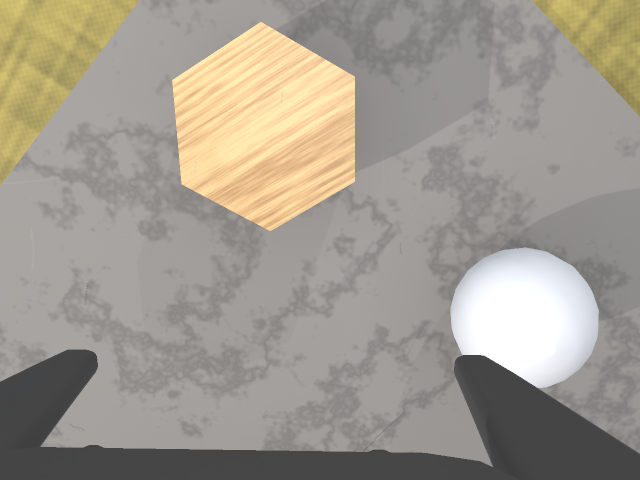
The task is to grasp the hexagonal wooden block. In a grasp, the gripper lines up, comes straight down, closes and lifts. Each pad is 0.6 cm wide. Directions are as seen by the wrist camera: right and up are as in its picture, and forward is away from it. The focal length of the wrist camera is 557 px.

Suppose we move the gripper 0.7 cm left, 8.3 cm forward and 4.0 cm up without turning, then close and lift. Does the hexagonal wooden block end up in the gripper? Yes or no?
No

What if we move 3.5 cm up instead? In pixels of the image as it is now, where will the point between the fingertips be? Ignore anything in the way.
(275, 201)
